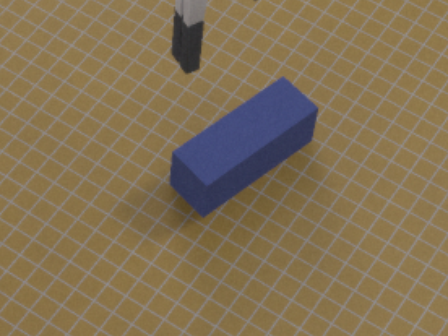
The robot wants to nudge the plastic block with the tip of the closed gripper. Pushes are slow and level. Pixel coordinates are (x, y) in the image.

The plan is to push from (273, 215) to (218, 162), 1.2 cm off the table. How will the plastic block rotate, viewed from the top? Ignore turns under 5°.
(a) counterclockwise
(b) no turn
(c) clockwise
c
